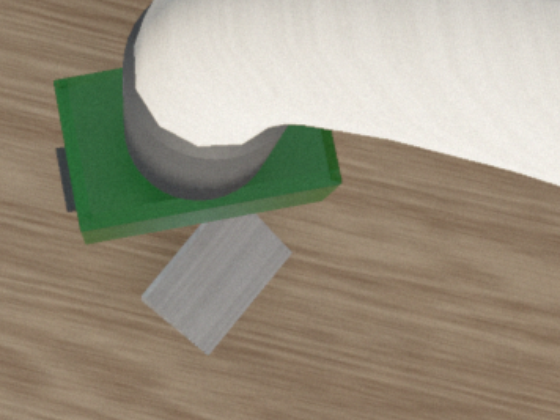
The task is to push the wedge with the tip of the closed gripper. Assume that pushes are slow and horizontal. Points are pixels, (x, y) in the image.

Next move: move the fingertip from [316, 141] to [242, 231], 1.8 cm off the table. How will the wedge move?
It slides along with almost no turn.

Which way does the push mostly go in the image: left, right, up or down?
down
